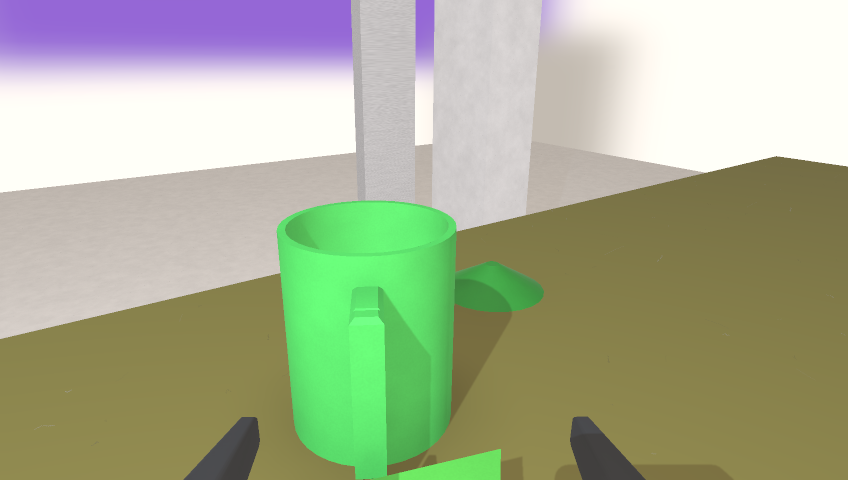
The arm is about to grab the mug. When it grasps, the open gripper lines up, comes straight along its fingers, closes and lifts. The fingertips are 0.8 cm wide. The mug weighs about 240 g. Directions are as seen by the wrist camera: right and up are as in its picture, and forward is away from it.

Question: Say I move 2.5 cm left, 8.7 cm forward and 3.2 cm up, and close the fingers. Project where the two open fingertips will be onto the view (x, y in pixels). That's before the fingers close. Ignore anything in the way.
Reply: (264, 266) and (443, 266)

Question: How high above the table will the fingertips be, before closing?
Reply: 9.4 cm

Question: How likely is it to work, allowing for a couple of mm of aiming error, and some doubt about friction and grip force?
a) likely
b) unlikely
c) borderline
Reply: b

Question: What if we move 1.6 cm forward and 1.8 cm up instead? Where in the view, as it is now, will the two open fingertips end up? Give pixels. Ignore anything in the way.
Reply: (279, 335) and (553, 335)

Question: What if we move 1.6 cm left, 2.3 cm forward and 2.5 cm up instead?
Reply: (225, 303) and (487, 303)

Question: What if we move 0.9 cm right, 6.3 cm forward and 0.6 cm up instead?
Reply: (343, 346) and (545, 346)

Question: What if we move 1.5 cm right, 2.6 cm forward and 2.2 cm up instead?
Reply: (343, 311) and (597, 312)

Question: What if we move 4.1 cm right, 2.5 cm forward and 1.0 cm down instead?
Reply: (440, 434) and (696, 434)

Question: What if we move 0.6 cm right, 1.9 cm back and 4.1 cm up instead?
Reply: (260, 245) and (633, 246)

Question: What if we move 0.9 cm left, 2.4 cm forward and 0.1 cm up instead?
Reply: (254, 393) and (514, 393)

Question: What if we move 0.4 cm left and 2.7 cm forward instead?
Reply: (274, 394) and (528, 394)
